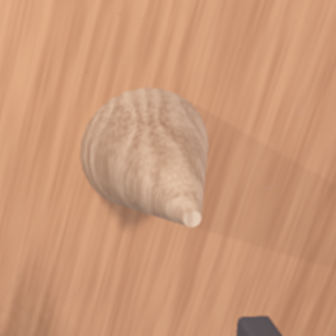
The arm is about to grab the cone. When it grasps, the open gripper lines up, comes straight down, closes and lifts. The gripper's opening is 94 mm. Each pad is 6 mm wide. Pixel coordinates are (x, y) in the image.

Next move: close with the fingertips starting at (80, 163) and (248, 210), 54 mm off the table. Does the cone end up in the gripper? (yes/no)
yes
